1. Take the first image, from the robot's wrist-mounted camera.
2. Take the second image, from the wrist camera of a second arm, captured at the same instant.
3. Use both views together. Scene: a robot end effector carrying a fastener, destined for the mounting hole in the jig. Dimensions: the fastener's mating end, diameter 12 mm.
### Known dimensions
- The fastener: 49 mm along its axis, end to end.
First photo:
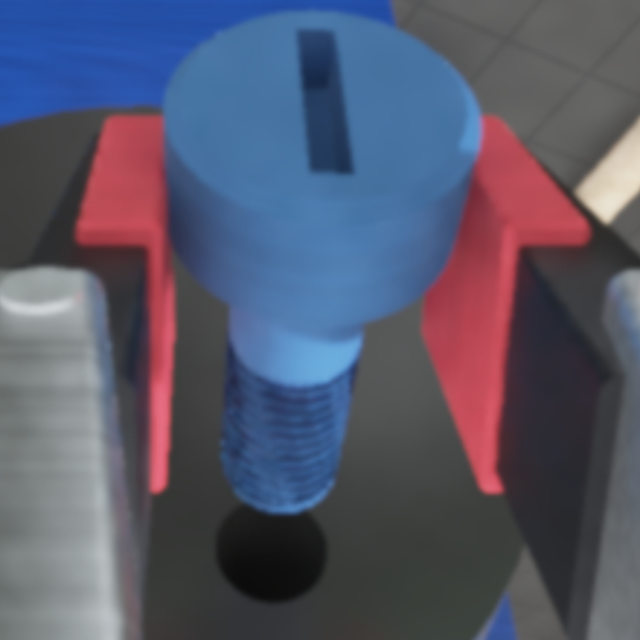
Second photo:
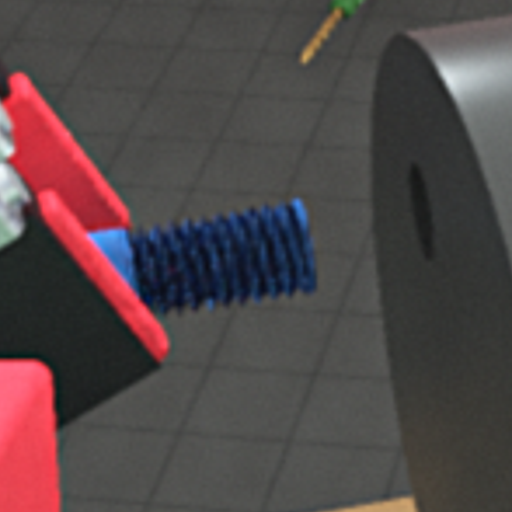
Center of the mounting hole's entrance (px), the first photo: (271, 548)
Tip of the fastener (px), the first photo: (278, 461)
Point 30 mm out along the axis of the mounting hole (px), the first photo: (290, 389)
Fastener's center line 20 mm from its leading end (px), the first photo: (293, 341)
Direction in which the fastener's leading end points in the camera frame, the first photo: [-0.02, 0.71, 0.70]
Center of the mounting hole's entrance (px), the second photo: (421, 212)
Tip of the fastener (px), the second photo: (307, 246)
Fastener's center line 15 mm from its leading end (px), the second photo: (184, 267)
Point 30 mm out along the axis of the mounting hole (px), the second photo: (177, 254)
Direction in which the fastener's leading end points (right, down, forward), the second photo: [0.97, -0.19, 0.17]
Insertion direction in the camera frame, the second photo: [0.97, -0.19, 0.17]
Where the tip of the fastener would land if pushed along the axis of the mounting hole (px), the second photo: (422, 226)
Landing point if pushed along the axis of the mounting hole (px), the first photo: (270, 531)
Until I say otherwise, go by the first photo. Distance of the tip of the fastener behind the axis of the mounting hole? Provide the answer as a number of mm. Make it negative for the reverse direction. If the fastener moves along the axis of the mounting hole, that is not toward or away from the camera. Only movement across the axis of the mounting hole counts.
2.0
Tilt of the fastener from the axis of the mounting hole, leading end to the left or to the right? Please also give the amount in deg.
0.0°
